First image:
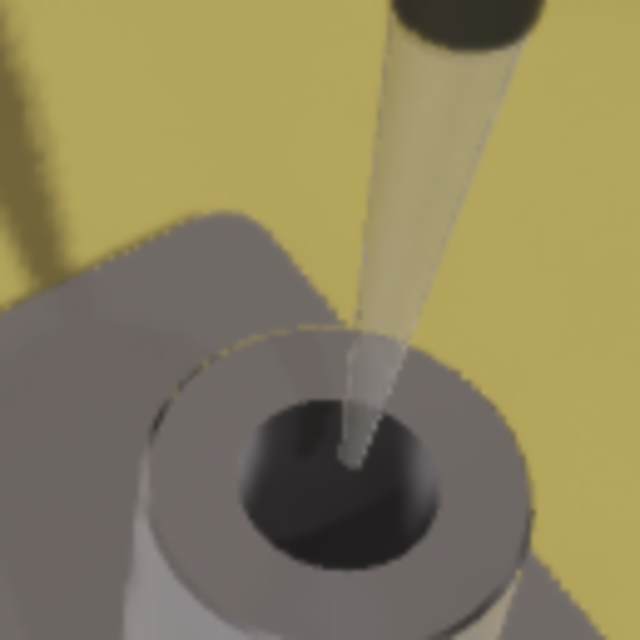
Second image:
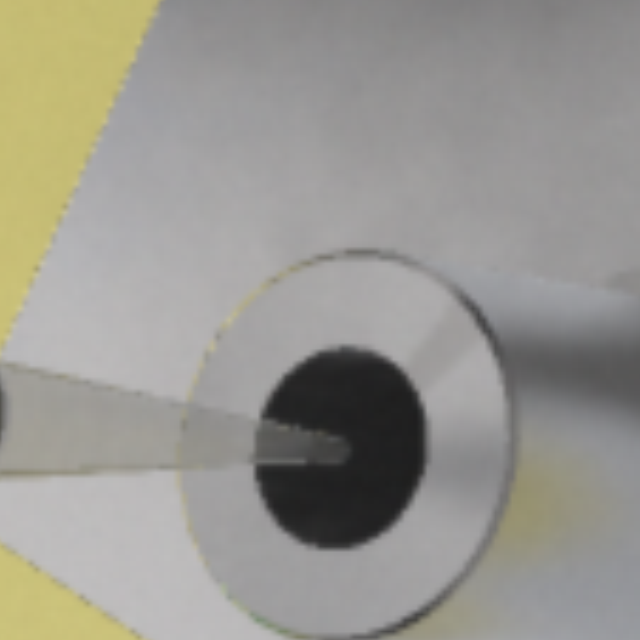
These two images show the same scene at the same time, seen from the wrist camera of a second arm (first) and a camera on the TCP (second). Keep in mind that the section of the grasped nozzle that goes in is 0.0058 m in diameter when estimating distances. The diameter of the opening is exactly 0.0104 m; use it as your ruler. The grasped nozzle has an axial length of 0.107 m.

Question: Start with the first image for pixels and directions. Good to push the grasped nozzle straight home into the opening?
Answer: Yes. It's lined up and straight, so guide it straight in.
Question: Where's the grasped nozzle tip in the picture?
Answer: [350, 458]
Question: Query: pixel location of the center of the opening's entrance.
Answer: [338, 483]
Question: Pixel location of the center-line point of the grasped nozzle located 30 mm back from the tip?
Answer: [447, 67]
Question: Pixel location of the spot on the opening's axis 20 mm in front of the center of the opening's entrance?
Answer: [392, 243]
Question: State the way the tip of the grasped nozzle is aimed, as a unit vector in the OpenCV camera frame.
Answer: [-0.01, 0.55, 0.83]
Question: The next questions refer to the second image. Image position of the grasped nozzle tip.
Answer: [339, 449]
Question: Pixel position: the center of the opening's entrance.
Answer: [339, 448]
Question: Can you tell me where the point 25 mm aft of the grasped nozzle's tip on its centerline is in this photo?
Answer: [64, 426]
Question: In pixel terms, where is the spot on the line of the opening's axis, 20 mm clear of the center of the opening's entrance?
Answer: [125, 427]
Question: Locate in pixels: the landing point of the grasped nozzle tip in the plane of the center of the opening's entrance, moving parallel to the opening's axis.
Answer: [352, 451]
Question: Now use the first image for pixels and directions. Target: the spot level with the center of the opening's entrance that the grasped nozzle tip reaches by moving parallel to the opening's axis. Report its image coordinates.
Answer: [347, 473]
